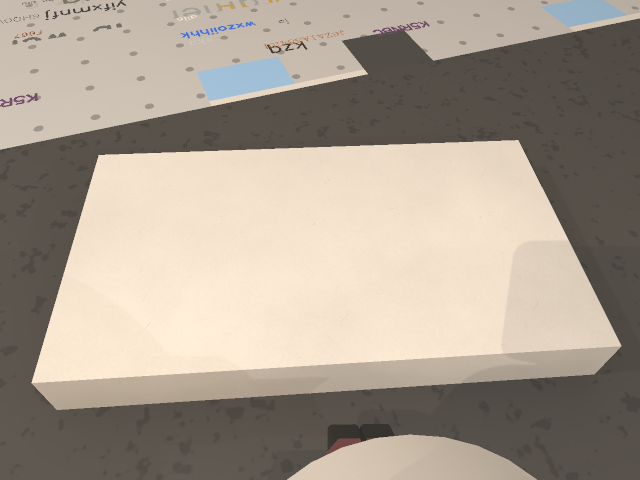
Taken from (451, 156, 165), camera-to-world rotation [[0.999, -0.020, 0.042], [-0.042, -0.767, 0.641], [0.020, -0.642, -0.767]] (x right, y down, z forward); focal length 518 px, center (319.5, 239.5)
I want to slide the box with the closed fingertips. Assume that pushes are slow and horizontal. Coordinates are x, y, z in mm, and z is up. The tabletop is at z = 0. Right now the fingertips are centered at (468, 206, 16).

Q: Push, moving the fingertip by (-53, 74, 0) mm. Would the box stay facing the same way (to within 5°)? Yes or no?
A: No

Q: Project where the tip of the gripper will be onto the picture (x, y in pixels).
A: (200, 245)
